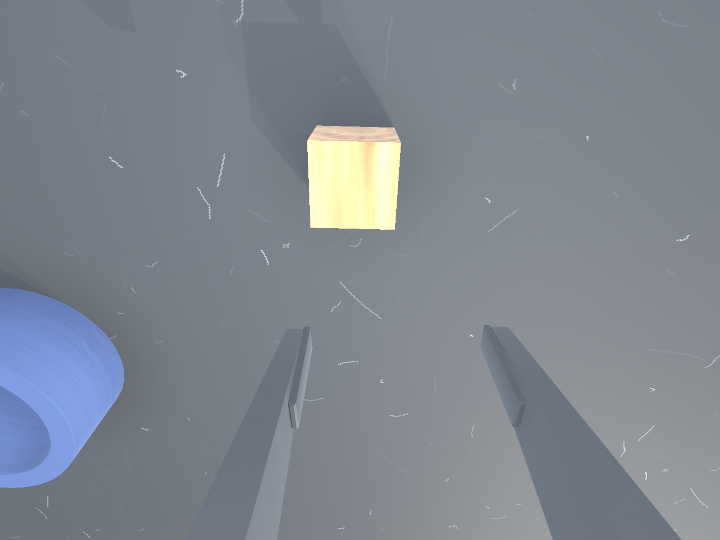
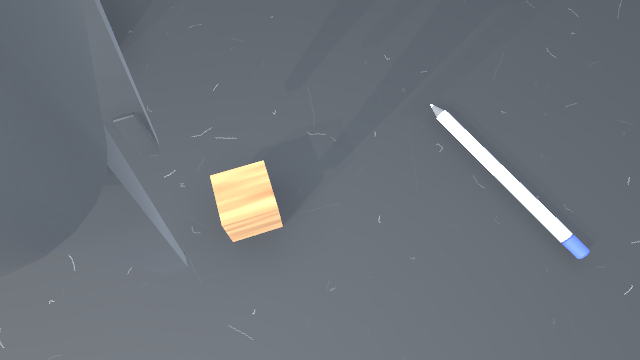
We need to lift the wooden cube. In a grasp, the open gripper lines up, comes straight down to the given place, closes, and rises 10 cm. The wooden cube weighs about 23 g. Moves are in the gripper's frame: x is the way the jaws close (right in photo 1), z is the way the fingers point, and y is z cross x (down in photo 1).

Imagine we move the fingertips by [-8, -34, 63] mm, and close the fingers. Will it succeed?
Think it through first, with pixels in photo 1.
Open fingertips: [304, 177] and [434, 176]
Their height above the table: 18 mm
Way in: clear.
The fingers overlap it by 16 mm from their tips.
Width at the pads: 33 mm
Once gripped, the pads press on it head-on.
Weight: about 23 g
Center of mass: [354, 175], 1 mm horizontally from the middle of where it's gripped
The pads can hold that.
Answer: Yes
